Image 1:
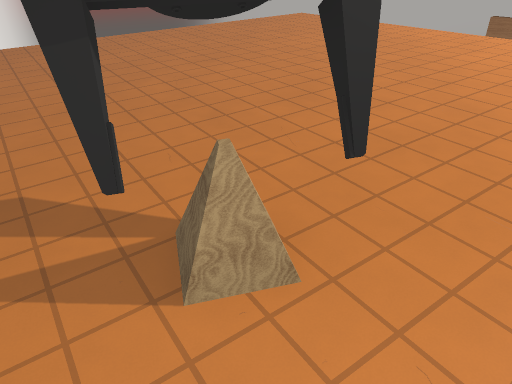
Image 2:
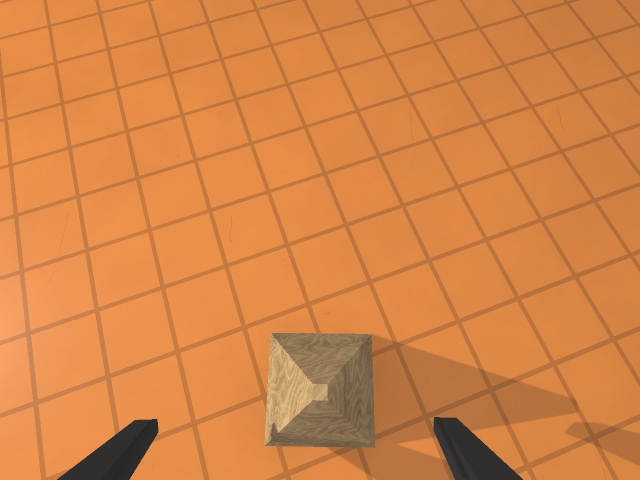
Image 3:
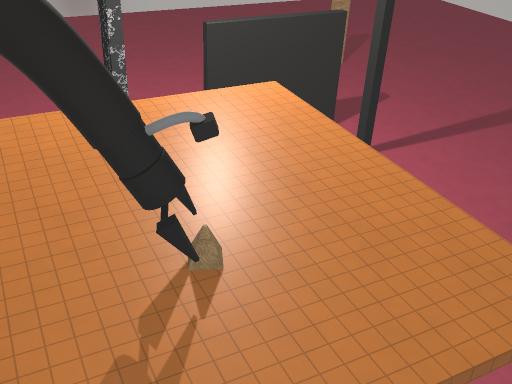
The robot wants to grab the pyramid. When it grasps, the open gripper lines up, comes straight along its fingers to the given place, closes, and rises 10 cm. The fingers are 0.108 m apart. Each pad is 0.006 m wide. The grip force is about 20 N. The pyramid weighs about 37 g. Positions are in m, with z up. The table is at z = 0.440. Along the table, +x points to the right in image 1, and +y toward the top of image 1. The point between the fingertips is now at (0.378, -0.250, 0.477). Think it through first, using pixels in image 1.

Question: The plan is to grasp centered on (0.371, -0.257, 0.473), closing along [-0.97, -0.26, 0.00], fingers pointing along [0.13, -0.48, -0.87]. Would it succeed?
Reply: Open fingertips: (105, 209) and (336, 172)
Their height above the table: 0.033 m
Way in: clear.
The fingers overlap it by 0.010 m from their tips.
Width at the pads: 0.026 m
Once gripped, the pads press on it about 20° from head-on.
Weight: about 37 g
Center of mass: (230, 227)
The pads can hold that.
Answer: Yes.
